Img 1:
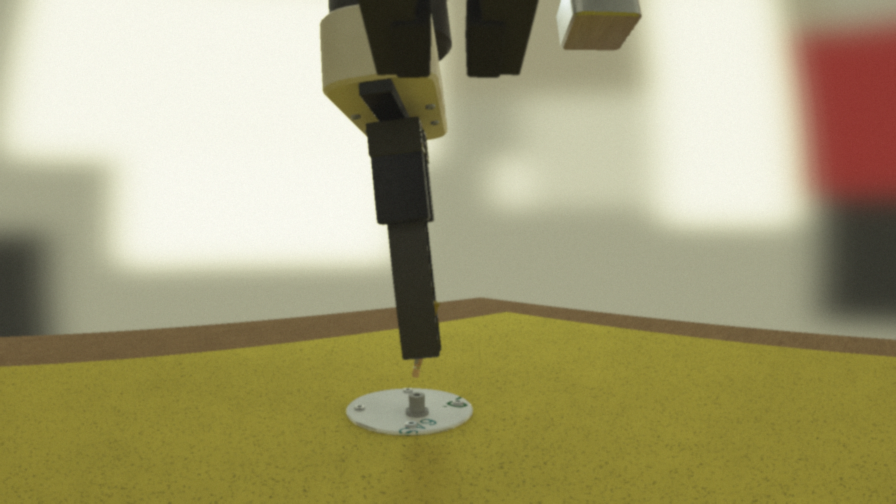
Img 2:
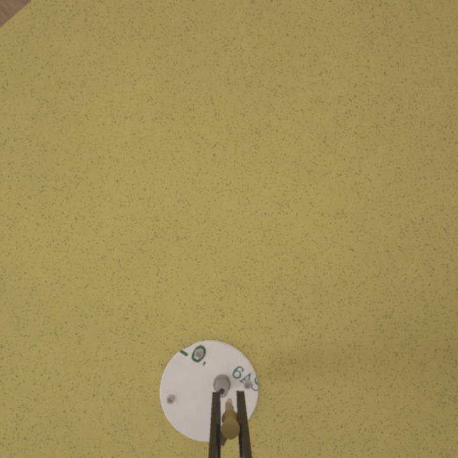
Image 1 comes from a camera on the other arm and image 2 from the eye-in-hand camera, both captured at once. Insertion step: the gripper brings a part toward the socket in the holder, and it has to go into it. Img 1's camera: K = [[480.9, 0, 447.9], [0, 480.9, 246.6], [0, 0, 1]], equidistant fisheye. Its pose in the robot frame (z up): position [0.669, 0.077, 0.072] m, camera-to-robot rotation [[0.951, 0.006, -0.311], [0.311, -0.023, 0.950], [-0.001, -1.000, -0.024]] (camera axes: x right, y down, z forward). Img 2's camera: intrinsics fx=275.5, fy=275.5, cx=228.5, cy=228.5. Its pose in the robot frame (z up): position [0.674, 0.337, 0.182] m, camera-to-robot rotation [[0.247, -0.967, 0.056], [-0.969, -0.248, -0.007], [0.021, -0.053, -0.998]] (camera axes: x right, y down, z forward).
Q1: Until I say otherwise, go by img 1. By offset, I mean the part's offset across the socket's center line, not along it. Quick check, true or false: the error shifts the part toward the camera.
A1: True

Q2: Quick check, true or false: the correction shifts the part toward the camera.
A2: False
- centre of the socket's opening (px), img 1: (416, 394)
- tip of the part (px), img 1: (415, 376)
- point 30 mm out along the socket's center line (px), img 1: (416, 342)
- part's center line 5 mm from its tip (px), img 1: (416, 368)
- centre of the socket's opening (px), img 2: (221, 391)
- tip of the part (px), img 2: (229, 401)
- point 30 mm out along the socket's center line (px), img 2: (221, 418)
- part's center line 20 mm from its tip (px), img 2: (229, 412)
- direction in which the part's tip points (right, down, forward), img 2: [-0.01, 0.27, 0.96]
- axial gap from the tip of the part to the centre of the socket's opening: 11.9 mm
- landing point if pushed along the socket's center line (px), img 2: (229, 391)
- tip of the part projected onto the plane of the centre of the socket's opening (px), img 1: (415, 397)
